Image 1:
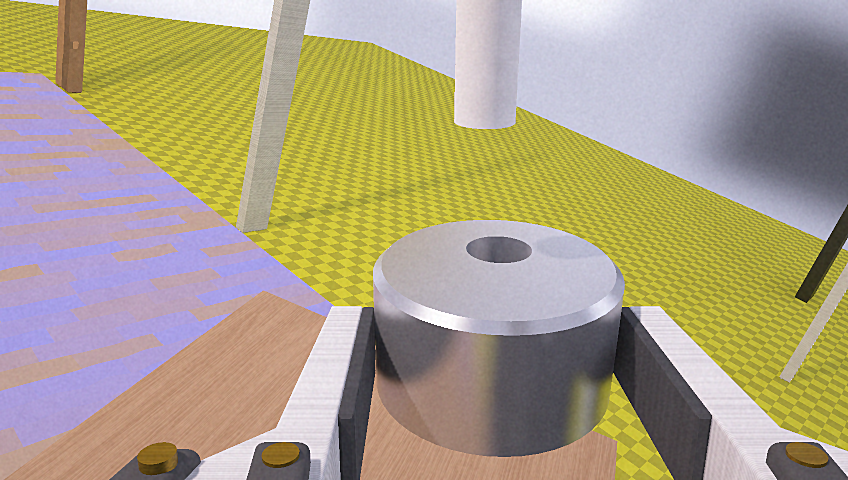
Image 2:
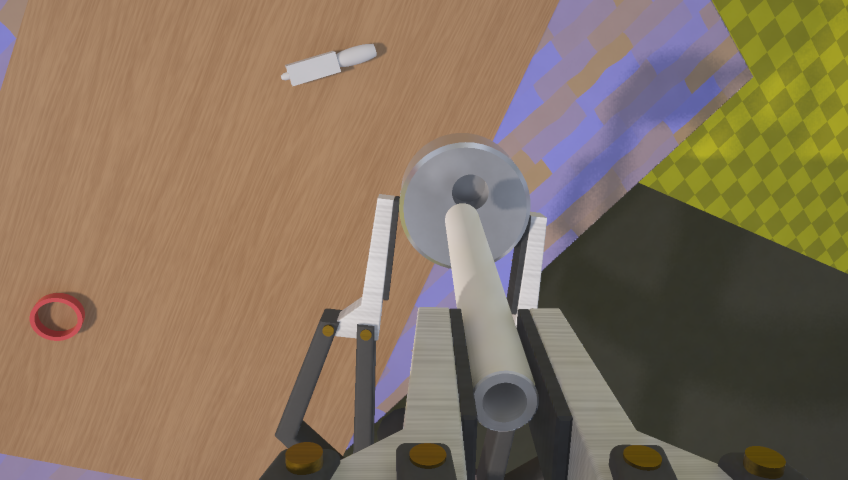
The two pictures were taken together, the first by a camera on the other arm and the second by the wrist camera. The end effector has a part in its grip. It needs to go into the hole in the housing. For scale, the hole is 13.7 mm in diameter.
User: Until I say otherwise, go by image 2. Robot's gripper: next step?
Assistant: Move the part 4.7 mm right and 3.0 mm up in the image. Then push it straight in.
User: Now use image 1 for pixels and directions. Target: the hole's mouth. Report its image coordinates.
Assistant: (498,249)
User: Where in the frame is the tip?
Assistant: (484,121)
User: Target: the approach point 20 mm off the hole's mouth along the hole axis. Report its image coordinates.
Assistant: (503,156)
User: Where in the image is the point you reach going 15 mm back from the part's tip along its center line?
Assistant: (487,38)
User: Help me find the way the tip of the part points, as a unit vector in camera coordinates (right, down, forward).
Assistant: [0.00, 0.92, 0.40]
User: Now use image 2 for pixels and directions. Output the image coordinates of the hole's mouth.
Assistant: (470,192)
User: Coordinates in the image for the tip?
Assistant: (462,220)
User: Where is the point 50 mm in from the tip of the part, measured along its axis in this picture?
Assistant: (473,270)
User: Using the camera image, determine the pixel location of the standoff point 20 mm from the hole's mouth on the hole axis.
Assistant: (474,205)
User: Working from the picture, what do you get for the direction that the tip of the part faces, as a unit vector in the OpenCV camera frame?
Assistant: [-0.01, -0.29, 0.96]
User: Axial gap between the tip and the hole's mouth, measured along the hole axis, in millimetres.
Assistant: 27.7 mm
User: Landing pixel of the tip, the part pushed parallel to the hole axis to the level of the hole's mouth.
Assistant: (457,200)
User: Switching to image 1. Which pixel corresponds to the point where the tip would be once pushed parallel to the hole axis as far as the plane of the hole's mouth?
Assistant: (479,256)
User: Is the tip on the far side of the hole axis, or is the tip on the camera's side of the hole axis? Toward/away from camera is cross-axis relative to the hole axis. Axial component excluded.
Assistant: Camera's side
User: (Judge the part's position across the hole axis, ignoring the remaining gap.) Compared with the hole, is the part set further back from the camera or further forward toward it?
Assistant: Further forward
